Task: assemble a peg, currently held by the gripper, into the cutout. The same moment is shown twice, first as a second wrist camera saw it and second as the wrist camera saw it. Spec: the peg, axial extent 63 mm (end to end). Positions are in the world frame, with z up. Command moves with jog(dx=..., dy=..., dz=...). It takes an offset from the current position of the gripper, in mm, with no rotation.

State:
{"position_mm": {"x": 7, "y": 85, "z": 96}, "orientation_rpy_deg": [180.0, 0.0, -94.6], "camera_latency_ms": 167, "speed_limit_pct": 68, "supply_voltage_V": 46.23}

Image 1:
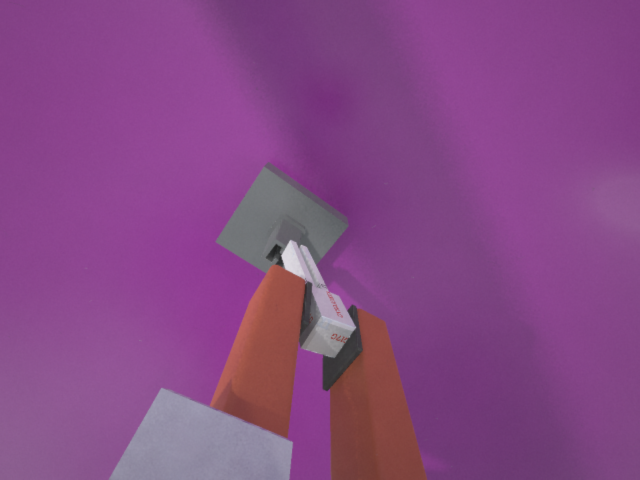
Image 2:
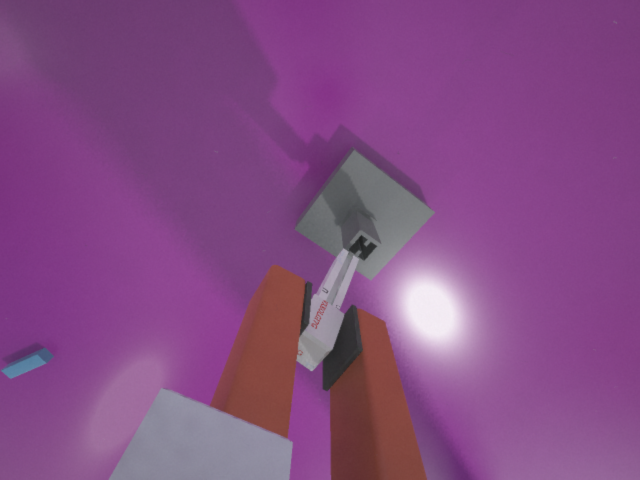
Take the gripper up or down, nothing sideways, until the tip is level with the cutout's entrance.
jog(dx=0, dy=0, dz=-3)
